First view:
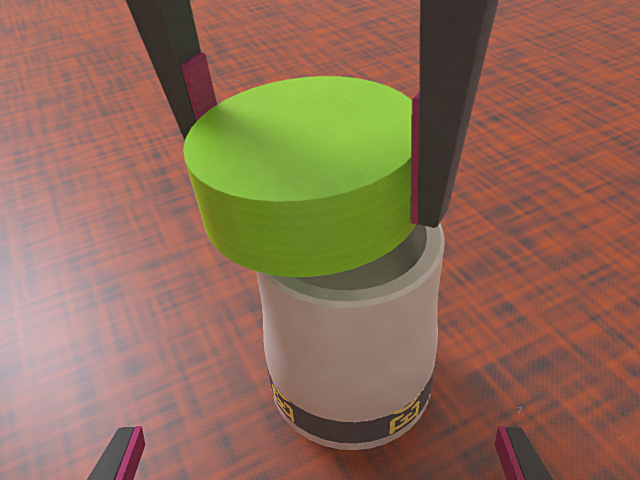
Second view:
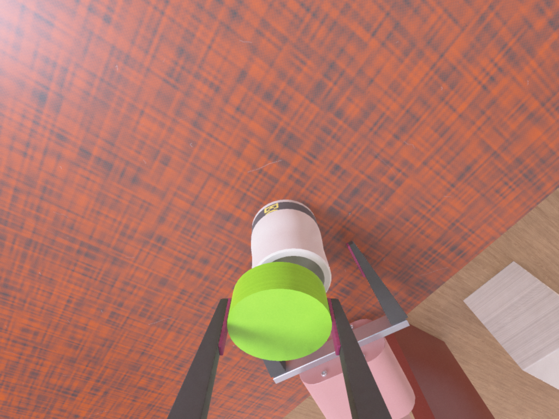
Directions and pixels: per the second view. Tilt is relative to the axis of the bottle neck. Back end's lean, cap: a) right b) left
b

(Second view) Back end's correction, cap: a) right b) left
a

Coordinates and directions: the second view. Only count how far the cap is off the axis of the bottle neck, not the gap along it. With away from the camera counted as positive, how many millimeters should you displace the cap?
-2.2 mm

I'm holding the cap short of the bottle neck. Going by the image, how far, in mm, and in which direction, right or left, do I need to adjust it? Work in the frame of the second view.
8.2 mm, right

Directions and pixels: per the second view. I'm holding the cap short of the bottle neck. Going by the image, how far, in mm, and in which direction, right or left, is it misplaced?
8.2 mm, left
